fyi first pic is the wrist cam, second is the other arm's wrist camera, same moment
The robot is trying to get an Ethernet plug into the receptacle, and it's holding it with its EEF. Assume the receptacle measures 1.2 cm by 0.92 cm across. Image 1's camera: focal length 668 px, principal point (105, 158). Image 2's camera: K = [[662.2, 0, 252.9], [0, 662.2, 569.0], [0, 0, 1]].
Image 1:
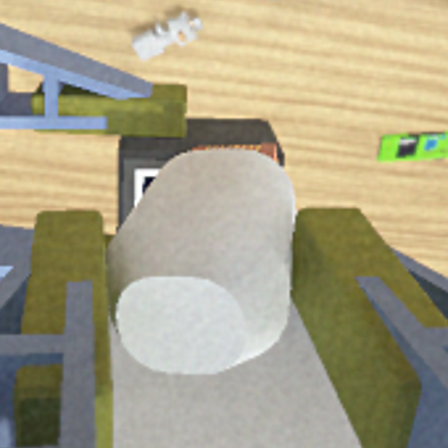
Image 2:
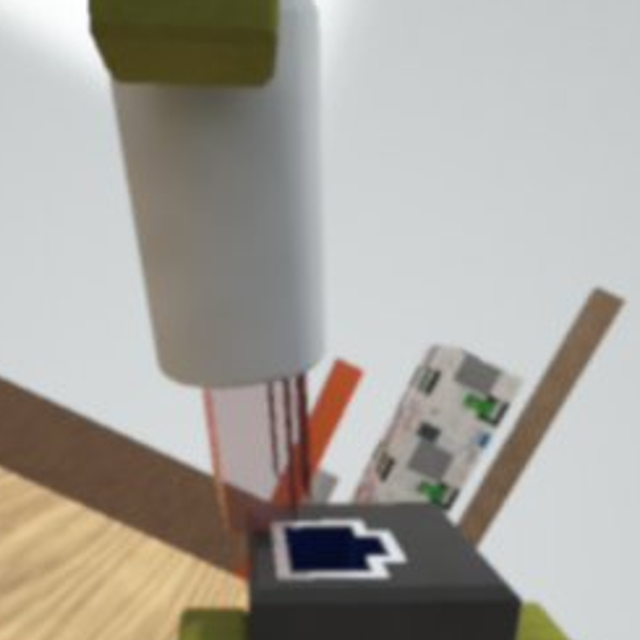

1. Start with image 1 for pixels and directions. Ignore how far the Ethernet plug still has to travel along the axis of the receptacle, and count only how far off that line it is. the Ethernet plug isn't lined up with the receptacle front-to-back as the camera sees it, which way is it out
forward, toward the camera

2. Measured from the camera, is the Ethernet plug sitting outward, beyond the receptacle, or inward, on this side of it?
Inward

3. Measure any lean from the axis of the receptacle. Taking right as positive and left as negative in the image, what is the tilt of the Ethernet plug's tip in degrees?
11°

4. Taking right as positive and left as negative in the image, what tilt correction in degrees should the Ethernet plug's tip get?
-11°

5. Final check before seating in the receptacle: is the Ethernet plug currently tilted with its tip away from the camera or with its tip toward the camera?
It is tilted with its tip 7° away from the camera.

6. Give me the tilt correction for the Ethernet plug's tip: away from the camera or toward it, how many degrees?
Toward the camera, 7°

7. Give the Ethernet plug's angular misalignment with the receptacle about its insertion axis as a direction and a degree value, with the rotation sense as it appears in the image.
anticlockwise 9 deg

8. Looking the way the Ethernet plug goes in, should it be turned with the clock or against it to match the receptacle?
With it

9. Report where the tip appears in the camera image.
(235, 167)

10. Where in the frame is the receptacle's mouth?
(182, 199)

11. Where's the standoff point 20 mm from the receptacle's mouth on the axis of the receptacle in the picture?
(188, 270)

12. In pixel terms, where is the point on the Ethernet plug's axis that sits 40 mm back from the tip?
(186, 305)

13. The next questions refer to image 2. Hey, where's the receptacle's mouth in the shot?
(323, 547)

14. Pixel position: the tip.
(253, 502)

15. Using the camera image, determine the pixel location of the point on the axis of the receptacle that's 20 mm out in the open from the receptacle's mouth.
(331, 317)

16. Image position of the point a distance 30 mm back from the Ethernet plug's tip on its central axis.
(219, 156)

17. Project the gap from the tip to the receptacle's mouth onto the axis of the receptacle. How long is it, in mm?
2.3 mm

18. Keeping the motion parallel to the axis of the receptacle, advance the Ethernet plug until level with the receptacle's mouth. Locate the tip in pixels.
(253, 523)

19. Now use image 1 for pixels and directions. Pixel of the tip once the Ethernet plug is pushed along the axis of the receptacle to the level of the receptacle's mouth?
(234, 161)
